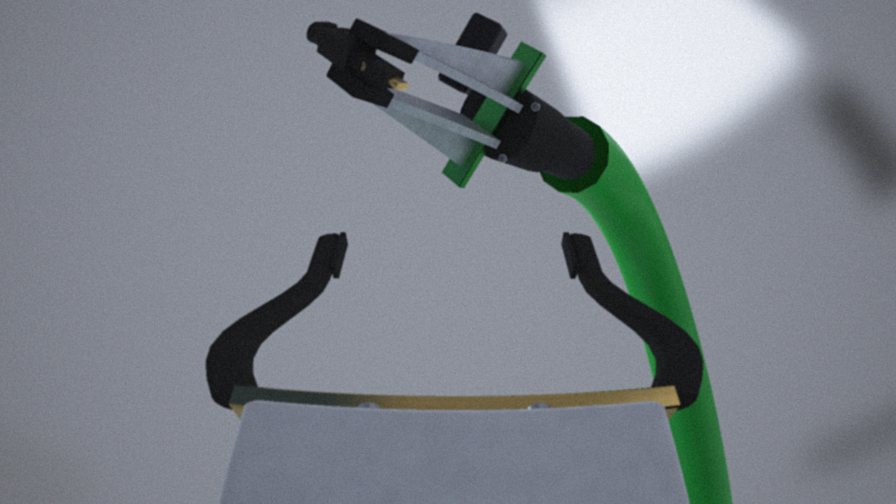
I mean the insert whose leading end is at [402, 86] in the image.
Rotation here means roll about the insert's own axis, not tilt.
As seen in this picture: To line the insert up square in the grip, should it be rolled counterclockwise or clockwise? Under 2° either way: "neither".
Clockwise
